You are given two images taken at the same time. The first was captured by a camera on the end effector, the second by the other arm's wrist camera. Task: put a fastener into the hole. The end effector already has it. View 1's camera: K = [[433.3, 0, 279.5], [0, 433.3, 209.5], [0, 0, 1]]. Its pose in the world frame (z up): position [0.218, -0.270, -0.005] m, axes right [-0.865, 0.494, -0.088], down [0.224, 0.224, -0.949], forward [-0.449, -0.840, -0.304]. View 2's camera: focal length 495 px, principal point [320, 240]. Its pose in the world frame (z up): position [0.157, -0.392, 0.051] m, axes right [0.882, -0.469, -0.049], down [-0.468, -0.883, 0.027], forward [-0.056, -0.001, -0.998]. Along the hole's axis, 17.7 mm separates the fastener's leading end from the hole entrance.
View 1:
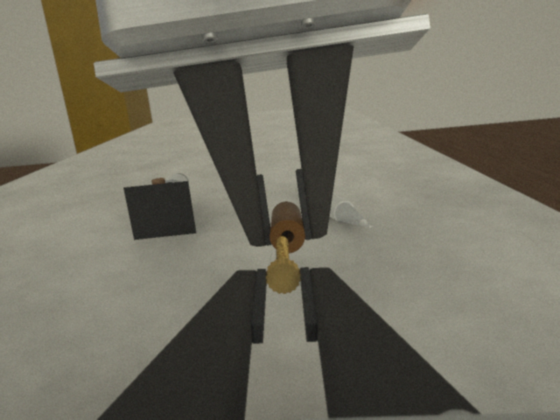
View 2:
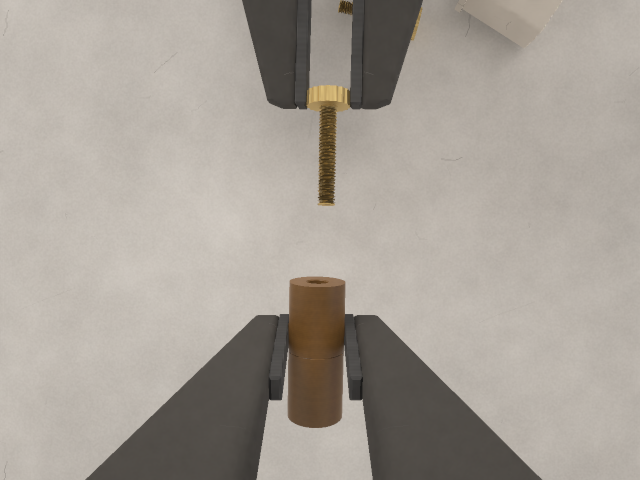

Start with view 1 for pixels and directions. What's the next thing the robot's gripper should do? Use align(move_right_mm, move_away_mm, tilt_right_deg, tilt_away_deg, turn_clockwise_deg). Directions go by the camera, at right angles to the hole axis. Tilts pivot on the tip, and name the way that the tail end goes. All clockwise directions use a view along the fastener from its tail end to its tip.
align(2.0, 3.8, -1, -6, 0)
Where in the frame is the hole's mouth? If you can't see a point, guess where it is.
[287, 236]
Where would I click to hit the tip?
[281, 241]
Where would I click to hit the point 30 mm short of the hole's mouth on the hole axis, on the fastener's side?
[289, 266]
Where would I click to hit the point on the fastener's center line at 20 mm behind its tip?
[283, 270]
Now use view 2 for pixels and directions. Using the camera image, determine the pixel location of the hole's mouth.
[317, 281]
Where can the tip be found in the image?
[326, 205]
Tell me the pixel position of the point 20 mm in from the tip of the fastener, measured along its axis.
[328, 113]
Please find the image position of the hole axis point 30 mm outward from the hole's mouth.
[320, 149]
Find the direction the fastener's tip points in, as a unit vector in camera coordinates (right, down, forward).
[-0.02, 1.00, -0.01]
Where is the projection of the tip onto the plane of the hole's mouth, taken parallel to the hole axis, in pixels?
[324, 285]
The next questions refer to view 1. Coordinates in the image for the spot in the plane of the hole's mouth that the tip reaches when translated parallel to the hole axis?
[281, 227]
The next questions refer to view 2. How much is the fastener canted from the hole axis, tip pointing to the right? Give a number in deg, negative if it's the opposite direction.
0
